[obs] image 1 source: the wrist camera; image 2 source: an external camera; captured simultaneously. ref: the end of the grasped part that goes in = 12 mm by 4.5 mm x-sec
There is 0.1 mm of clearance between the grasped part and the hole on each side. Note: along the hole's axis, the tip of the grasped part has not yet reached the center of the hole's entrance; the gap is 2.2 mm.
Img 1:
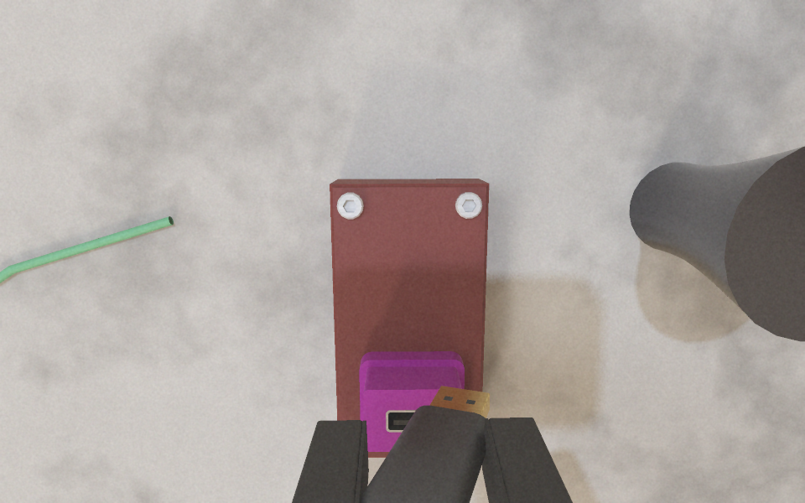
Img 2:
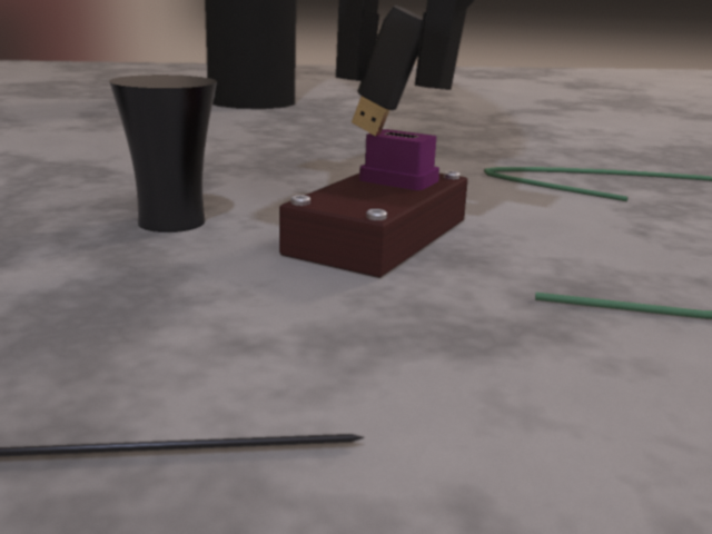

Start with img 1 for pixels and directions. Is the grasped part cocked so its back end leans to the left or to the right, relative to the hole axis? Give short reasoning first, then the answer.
Tip at (465, 397)
30 mm back along its center line: (428, 473)
If it were straight, that would be at (485, 477)
The difference has a component of 55.7 px to the left
At about 5.42 px/mm, that's 55.7 / 5.42 = 10.3 mm
Its back end leans asin(10.3 / 30) = 20° that way, so its tip points to the right
=> Left

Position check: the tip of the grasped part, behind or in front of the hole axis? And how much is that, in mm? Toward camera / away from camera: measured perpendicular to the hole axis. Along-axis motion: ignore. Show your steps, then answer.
Img 1: tip at (465, 397), hole at (413, 421)
Img 2: tip at (365, 128), hole at (401, 135)
Let g be the gap along the axis, d the offset away from img 1's camera, and s the offset to the right in img 1
s ≈ 13.3 mm
In img 1 it looks -4.9 mm out along the axis: 0.51 g + 0.86 d - 0.09 s = -4.9
In img 2 it looks 1.8 mm out along the axis: 0.98 g + 0.18 d + 0.05 s = 1.8
Solving: g = 2.2 mm, d = -5.6 mm
=> In front, 5.6 mm

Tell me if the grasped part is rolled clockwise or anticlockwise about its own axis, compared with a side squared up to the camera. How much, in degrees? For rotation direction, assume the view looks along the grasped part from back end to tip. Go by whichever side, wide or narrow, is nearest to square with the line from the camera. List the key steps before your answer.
Across its tip, its midline runs from (440, 393) to (489, 401)
Square to the camera, that would run from (442, 385) to (487, 409)
So it's rolled about 22° anticlockwise
=> Anticlockwise, 22°
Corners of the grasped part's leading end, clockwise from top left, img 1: (440, 385), (490, 392), (489, 410), (440, 401)
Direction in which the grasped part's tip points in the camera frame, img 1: [0.34, -0.21, 0.92]
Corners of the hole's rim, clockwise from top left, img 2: (385, 134), (390, 132), (417, 136), (413, 137)
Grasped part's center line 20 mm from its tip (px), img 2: (383, 82)
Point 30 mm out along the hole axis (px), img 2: (405, 57)
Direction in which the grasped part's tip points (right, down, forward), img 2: [-0.34, 0.81, 0.47]
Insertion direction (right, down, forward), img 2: [-0.03, 0.93, 0.36]
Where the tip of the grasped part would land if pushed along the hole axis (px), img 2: (365, 134)
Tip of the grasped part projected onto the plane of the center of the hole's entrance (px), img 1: (463, 393)
